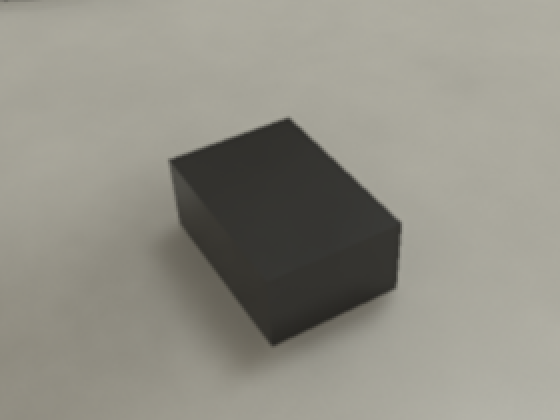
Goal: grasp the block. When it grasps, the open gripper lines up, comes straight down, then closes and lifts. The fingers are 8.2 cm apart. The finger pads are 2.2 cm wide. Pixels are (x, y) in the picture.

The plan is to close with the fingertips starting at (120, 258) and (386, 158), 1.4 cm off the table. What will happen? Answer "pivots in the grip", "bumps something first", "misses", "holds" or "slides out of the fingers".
holds
